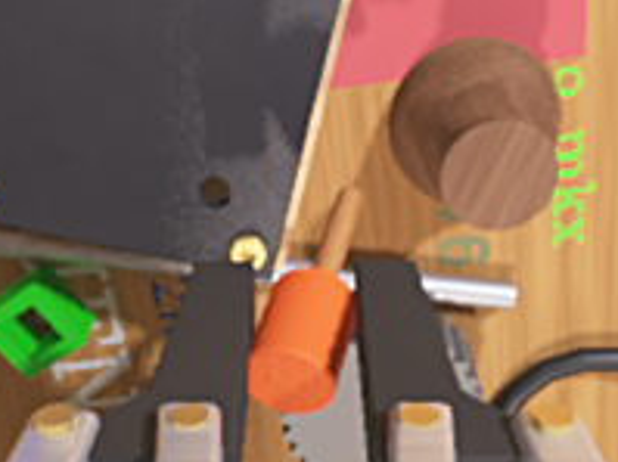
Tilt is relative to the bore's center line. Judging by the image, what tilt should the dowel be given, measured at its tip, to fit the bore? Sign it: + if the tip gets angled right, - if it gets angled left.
-13°
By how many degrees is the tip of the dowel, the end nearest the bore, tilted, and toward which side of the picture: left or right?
13° to the right
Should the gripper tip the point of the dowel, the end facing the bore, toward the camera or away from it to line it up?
Away from it
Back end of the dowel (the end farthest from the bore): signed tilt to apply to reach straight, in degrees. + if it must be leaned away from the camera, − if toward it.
-16°
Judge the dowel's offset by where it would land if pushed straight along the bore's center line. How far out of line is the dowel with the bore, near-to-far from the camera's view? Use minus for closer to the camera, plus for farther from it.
-1.8 mm
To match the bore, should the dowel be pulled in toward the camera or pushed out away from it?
Pushed out
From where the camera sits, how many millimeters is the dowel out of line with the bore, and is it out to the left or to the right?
24.0 mm, to the right
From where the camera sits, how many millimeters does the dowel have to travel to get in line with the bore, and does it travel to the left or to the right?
24.0 mm, to the left
